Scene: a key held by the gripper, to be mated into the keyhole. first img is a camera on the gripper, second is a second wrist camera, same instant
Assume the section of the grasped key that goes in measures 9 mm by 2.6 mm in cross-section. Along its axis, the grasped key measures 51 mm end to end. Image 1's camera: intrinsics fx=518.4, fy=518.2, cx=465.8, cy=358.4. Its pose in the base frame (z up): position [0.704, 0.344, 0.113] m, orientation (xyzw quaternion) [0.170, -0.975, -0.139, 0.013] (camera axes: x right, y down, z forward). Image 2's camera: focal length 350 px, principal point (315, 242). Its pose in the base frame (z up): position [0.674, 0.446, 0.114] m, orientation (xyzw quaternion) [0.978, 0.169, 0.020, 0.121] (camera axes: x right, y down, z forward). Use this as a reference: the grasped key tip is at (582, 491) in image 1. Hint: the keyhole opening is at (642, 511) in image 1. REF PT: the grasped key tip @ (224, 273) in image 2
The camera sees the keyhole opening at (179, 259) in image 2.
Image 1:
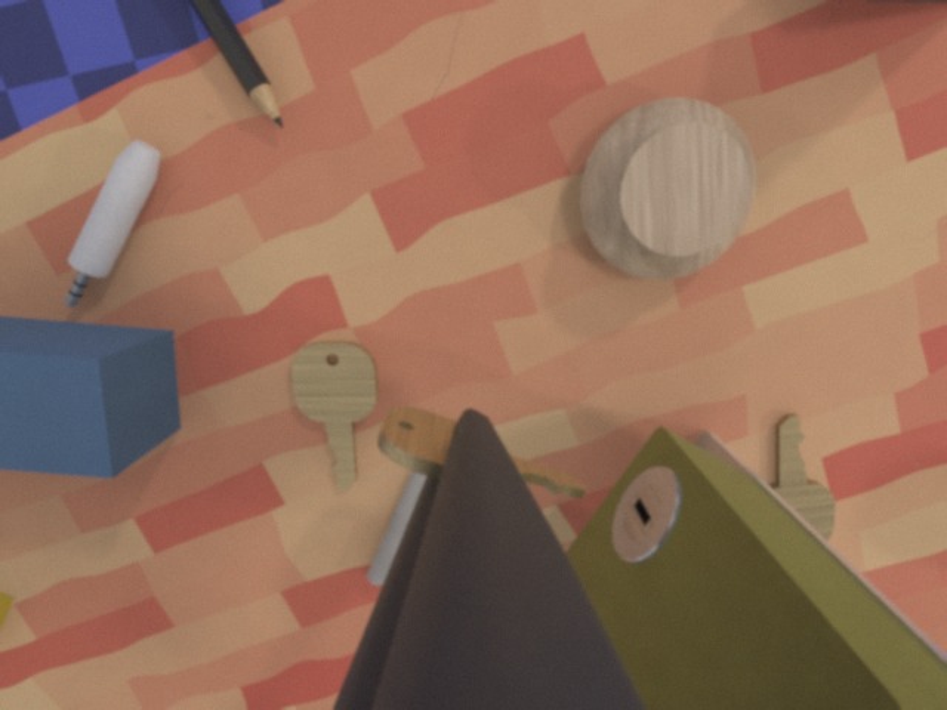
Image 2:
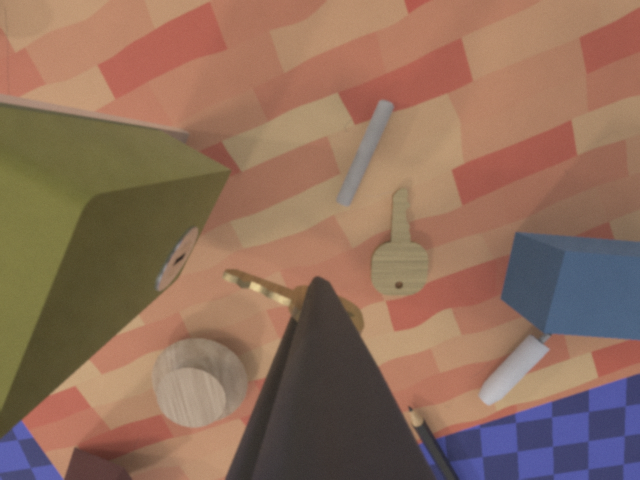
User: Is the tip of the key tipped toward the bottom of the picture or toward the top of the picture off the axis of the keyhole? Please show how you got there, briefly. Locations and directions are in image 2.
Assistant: Tip at (224, 273)
50 mm back along its center line: (358, 322)
If it were straight, that would be at (348, 337)
The difference has a component of 18.2 px toward the top of the picture
At about 2.83 px/mm, that's 18.2 / 2.83 = 6.4 mm
Its tail end leans asin(6.4 / 50) = 7° that way, so its tip points toward the bottom of the picture
So: Down
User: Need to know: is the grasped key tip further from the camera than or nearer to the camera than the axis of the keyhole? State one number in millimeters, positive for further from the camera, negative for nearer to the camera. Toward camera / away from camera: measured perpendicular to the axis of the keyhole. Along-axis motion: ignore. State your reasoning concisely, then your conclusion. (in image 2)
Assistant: Image 2: tip at (224, 273), keyhole at (179, 259)
Image 1: tip at (582, 491), keyhole at (642, 511)
Let g be the gap along the axis, d the offset away from image 2's camera, and s the offset downward in image 2
s ≈ -2.5 mm
In image 2 it looks 15.1 mm out along the axis: 0.98 g + 0.18 d = 15.1
In image 1 it looks 2.6 mm across the axis (down is positive): -0.7 d - 0.71 s = 2.6
Solving: g = 15.6 mm, d = -1.2 mm
So: -1.2
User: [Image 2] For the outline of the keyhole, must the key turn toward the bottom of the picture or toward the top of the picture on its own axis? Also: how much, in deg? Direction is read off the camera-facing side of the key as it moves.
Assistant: 1 deg up
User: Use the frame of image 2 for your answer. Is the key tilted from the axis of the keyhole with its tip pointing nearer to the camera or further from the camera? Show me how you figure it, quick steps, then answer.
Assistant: Tip at (224, 273)
50 mm back along its center line: (358, 322)
If it were straight, that would be at (348, 337)
The difference has a component of 4.4 px nearer to the camera
At about 0.91 px/mm, that's 4.4 / 0.91 = 4.8 mm
Its tail end leans asin(4.8 / 50) = 6° that way, so its tip points further from the camera
So: Further
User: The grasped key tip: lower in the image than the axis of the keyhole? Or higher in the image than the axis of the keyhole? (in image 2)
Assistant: Higher
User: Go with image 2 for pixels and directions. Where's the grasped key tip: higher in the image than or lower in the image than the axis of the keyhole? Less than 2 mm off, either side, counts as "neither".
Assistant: Higher
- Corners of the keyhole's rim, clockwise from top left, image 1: (640, 497), (651, 517), (644, 527), (633, 505)
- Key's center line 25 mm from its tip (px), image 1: (487, 460)
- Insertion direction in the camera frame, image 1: [0.87, 0.48, 0.12]
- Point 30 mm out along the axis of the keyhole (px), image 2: (257, 299)
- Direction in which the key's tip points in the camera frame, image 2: [-0.94, -0.35, -0.05]
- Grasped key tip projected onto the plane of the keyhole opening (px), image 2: (182, 252)
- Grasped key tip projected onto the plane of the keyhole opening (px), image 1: (635, 520)
